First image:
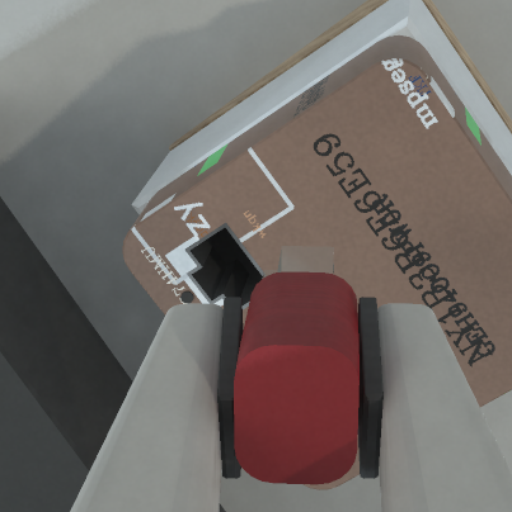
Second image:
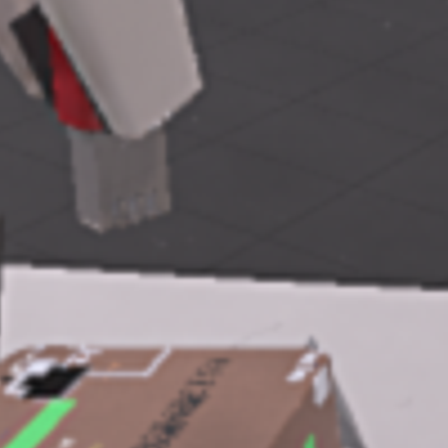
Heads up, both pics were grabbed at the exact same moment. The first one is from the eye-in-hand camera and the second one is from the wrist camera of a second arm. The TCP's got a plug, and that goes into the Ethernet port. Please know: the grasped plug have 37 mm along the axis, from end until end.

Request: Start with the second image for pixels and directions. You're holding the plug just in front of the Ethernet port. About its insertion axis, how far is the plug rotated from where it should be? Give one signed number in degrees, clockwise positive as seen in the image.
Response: +36°
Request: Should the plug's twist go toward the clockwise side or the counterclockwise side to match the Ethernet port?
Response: counterclockwise
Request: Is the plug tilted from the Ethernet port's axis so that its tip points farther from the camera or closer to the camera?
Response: farther
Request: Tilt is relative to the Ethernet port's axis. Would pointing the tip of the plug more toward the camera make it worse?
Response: No
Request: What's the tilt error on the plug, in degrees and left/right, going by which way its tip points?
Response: 5° left
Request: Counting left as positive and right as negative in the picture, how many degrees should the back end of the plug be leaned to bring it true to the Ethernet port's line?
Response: 5°
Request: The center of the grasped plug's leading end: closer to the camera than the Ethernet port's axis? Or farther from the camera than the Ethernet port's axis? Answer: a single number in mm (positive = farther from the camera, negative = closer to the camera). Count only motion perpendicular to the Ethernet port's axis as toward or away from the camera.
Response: -8.8
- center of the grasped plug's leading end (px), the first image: (307, 288)
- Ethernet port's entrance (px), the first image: (230, 269)
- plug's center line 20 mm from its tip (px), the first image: (301, 348)
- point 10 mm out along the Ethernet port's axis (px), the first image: (219, 294)
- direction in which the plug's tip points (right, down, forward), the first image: [0.04, -0.31, 0.95]
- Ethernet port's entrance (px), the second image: (55, 382)
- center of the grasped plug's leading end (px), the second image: (124, 216)
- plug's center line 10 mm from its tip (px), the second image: (118, 150)
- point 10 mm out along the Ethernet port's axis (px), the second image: (44, 322)
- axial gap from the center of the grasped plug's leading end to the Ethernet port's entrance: 27.2 mm
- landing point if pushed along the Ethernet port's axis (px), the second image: (153, 387)
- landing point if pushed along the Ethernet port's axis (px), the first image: (324, 218)
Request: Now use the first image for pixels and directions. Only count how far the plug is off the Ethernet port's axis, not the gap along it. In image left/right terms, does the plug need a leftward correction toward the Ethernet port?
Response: Yes
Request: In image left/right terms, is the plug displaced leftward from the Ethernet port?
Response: No
